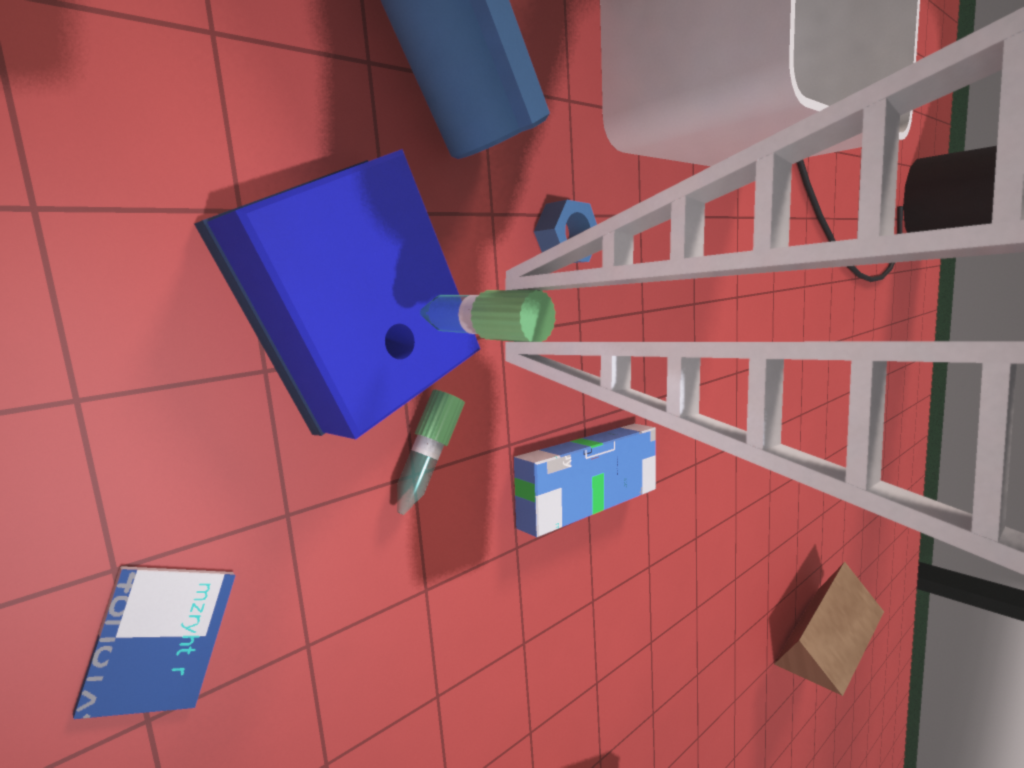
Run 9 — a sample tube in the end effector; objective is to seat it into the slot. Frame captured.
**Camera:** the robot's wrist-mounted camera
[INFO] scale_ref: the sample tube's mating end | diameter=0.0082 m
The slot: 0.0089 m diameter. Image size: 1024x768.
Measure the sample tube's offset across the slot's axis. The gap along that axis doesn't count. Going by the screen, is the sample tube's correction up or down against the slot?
The correction is down on the screen.

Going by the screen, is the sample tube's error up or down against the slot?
The error is up on the screen.

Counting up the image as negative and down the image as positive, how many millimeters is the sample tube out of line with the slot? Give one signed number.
-6.8 mm

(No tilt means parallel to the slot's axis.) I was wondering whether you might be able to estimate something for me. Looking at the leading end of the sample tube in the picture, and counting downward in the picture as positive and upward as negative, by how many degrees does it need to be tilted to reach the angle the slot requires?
+3°
